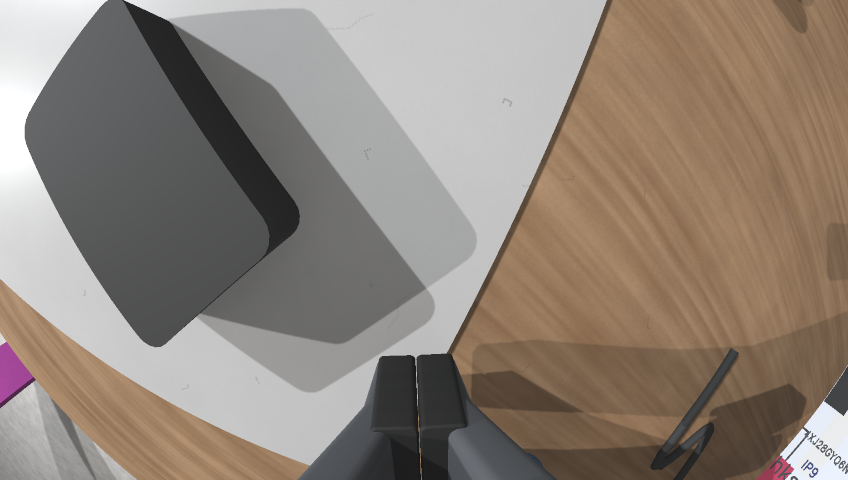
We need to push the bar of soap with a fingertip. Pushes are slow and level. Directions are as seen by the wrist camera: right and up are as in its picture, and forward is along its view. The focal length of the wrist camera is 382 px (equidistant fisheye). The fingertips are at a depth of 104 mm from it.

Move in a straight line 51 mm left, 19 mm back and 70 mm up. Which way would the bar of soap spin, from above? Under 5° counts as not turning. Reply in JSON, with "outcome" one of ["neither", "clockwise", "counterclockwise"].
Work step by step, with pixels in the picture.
The push goes from (417, 390) to (217, 135).
In the picture, it goes mostly up.
The center of mass is at (142, 168).
The push's line passes right of the center of mass.
Pushing up, right of the center of mass, turns it counterclockwise.
Answer: {"outcome": "counterclockwise"}

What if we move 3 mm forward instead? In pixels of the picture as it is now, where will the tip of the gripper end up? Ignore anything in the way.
(417, 387)

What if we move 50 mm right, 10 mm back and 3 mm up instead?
(597, 383)
